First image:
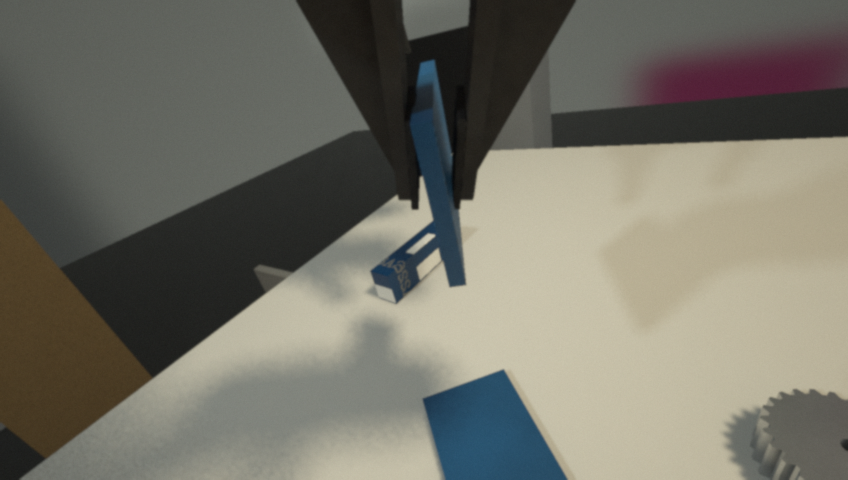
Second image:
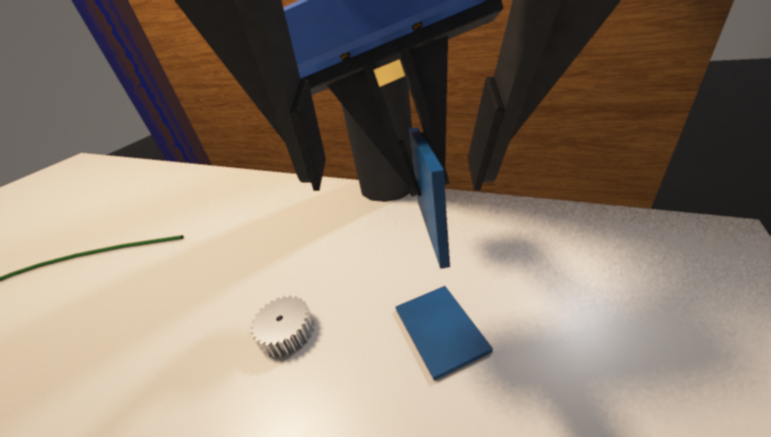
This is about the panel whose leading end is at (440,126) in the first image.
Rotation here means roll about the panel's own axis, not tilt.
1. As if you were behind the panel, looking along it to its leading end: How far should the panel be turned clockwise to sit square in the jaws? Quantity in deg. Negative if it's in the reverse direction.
11.3
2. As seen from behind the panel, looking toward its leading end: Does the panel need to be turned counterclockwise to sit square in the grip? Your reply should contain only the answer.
No
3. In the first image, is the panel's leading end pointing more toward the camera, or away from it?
Away
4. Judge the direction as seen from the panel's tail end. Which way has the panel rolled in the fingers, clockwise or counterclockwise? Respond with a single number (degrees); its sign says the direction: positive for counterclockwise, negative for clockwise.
11.3
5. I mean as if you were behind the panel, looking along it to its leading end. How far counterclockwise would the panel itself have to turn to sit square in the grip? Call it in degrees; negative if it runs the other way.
-11.3
